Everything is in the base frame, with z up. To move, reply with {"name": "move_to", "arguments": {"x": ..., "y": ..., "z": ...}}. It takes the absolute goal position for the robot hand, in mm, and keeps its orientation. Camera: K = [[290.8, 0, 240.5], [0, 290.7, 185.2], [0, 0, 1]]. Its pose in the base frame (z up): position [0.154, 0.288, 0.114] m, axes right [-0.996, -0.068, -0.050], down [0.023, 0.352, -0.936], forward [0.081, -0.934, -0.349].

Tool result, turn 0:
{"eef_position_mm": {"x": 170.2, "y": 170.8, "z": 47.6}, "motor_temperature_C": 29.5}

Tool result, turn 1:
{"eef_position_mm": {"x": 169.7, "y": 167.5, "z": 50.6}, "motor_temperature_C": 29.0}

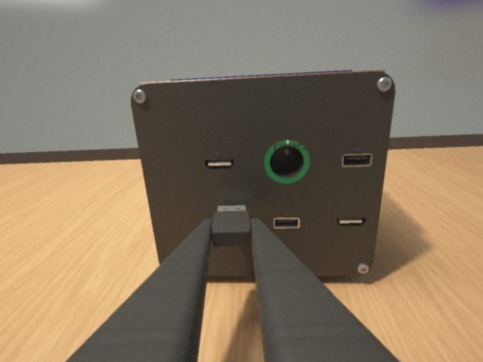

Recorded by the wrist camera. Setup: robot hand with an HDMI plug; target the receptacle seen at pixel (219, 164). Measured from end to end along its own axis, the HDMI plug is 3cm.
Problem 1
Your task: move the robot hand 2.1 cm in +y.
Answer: {"name": "move_to", "arguments": {"x": 169.7, "y": 188.5, "z": 50.6}}
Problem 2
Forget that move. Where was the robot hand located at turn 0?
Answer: {"x": 170.2, "y": 170.8, "z": 47.6}
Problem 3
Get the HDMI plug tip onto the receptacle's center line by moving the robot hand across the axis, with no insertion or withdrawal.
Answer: {"name": "move_to", "arguments": {"x": 174.8, "y": 167.5, "z": 74.2}}
